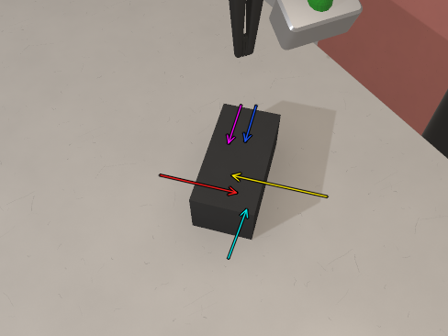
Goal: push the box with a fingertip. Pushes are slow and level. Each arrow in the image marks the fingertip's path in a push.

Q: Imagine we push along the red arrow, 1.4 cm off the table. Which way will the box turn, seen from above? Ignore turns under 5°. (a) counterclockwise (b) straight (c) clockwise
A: a
